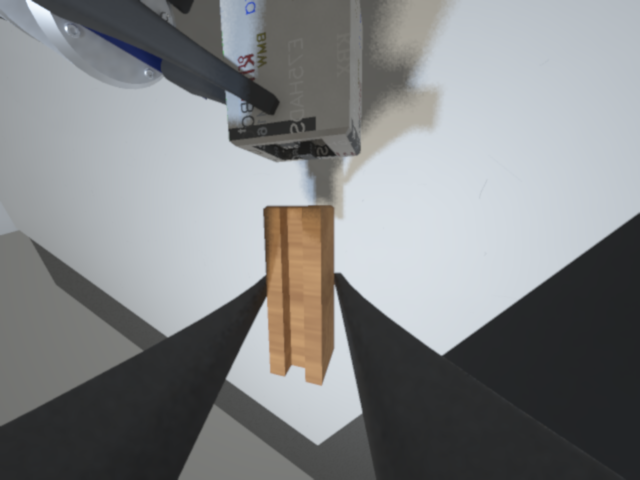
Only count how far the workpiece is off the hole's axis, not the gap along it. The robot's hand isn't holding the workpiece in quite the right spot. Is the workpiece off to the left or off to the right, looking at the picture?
It's off to the right.
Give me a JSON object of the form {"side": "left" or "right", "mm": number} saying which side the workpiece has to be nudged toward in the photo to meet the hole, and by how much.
{"side": "left", "mm": 0.7}
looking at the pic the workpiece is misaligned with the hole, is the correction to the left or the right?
to the left
